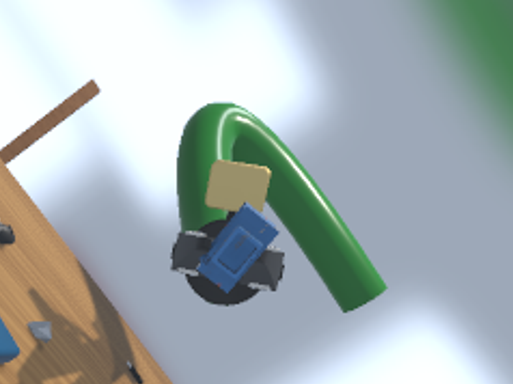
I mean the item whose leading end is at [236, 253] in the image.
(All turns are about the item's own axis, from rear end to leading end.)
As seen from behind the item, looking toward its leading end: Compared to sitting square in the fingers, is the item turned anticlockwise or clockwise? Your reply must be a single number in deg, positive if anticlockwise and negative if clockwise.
+27.2
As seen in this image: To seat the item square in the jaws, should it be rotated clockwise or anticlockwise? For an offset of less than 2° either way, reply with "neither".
anticlockwise
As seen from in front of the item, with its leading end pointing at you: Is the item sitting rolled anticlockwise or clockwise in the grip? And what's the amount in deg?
clockwise, 27.2°
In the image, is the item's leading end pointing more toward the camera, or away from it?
toward
